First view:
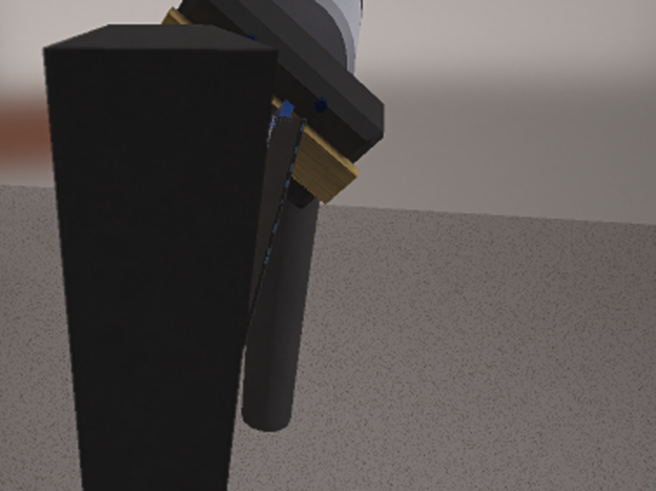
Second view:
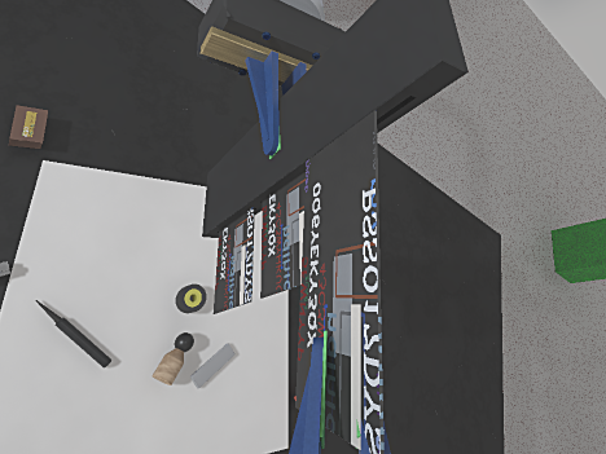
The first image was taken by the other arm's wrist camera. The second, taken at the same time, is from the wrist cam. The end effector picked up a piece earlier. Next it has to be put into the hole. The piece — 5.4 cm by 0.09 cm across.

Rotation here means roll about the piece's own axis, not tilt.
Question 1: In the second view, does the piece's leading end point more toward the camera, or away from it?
Away

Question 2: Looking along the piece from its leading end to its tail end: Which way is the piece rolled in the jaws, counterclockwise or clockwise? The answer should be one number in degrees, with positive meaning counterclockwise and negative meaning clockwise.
26

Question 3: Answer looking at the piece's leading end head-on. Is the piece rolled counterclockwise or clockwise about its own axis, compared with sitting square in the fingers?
Counterclockwise

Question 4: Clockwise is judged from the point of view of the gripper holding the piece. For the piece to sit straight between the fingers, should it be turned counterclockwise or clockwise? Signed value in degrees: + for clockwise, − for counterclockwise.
-26
